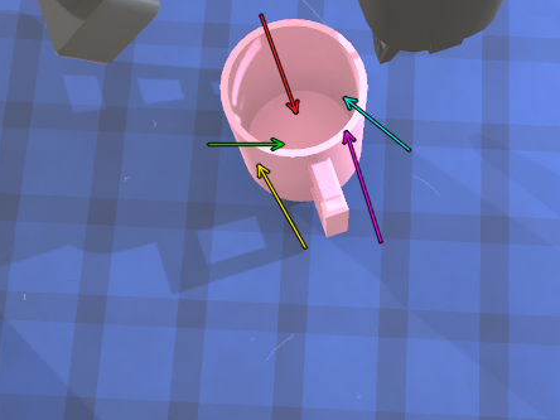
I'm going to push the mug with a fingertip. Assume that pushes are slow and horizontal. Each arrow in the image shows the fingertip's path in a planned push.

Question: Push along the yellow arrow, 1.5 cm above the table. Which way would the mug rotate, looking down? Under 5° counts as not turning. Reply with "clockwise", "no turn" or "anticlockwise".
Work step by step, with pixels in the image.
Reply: The push goes from [305, 247] to [258, 165].
In the image, it goes mostly up.
The center of mass is at [302, 132]. Projected to the push's height, it's at [304, 144].
The push's line passes left of the center of mass.
Pushing up, left of the center of mass, turns it clockwise.
Answer: clockwise
